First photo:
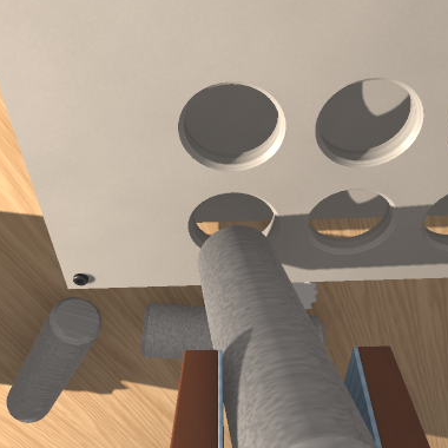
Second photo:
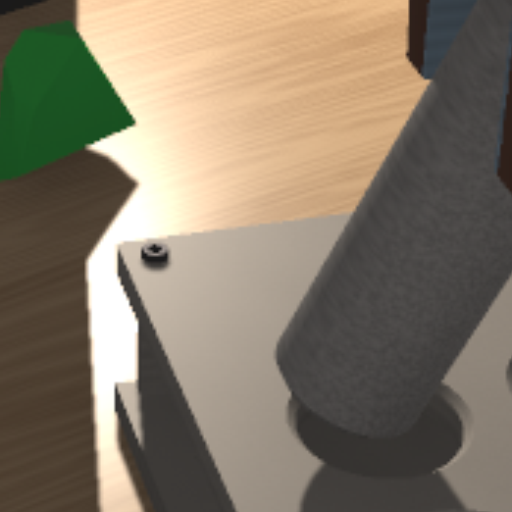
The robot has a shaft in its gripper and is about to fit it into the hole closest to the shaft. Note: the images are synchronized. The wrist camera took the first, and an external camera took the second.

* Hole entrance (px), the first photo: [234, 227]
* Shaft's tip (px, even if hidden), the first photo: [235, 258]
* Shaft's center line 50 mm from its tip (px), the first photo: [273, 367]
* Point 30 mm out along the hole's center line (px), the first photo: [237, 309]
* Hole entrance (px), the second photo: [379, 418]
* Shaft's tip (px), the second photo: [340, 389]
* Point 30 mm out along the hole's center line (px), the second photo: [394, 251]
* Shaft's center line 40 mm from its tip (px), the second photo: [467, 184]
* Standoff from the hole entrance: 7 mm
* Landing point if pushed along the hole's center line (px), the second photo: [338, 424]
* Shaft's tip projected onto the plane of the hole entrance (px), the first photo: [234, 242]
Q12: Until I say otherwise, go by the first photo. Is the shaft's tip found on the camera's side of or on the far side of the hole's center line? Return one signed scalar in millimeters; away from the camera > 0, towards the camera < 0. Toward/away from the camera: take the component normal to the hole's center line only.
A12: 7
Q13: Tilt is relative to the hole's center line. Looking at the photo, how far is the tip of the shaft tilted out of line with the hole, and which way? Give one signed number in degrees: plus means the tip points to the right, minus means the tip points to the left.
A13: -8°
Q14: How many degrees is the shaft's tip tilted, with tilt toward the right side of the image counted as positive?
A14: -8°
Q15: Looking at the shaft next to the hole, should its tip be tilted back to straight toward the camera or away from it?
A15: Its tip should be tilted back toward the camera.
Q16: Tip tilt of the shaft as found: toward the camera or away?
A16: As found, the tip is tilted 21° away from the camera.
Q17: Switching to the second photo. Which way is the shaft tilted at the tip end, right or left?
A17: Left
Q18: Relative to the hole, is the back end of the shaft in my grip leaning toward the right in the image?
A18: Yes
